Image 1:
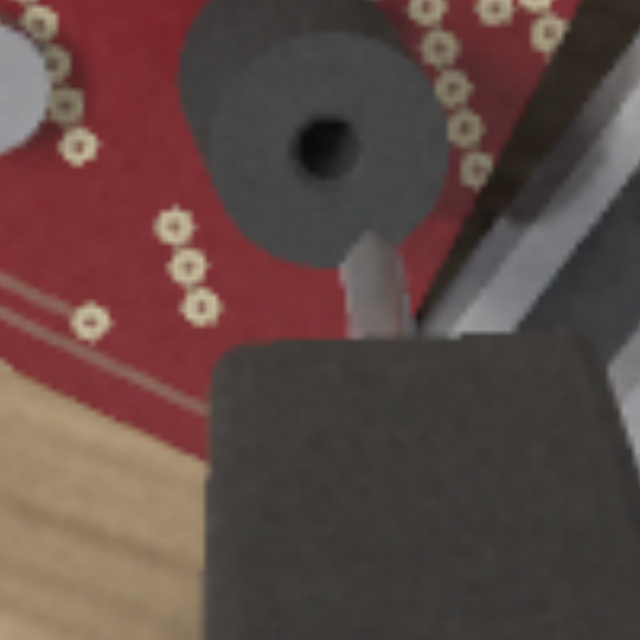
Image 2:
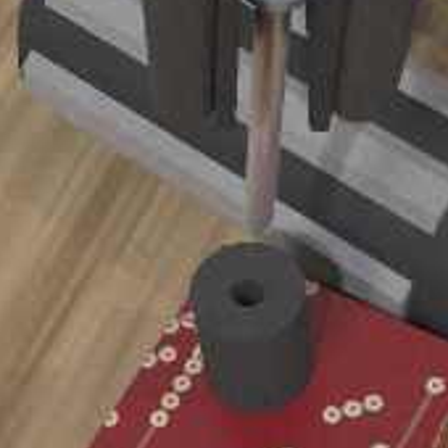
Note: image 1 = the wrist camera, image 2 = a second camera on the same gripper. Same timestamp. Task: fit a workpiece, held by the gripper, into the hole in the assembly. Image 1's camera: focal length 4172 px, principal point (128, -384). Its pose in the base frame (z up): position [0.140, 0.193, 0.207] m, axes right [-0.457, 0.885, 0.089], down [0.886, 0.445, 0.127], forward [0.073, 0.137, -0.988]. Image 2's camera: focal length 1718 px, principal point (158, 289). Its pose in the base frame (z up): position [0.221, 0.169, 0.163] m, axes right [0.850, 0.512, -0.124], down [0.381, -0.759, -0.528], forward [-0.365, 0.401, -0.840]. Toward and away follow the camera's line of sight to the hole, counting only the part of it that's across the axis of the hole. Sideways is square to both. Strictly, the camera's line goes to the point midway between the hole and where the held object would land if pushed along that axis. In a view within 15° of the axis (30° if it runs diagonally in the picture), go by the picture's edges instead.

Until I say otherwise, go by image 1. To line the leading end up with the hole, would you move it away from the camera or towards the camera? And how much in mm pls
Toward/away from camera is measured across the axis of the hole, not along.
towards, 2 mm
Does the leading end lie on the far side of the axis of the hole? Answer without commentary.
yes
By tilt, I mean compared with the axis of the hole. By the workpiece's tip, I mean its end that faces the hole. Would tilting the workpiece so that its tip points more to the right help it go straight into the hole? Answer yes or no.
no
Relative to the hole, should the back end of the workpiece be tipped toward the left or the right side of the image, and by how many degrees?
Toward the right side, 7.9 degrees
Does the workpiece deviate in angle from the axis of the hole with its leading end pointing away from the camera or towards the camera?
towards
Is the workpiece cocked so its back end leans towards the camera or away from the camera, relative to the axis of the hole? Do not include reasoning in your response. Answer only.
away
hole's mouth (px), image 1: (330, 150)
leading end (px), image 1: (368, 234)
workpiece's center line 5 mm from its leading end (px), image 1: (374, 281)
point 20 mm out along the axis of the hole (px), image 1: (400, 280)
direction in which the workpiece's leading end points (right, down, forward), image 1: [0.01, -0.24, 0.97]
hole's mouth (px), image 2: (247, 290)
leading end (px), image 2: (257, 236)
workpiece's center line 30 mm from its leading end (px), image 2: (271, 39)
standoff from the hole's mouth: 8 mm
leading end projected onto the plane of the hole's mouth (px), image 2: (264, 285)
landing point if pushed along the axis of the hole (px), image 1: (341, 184)
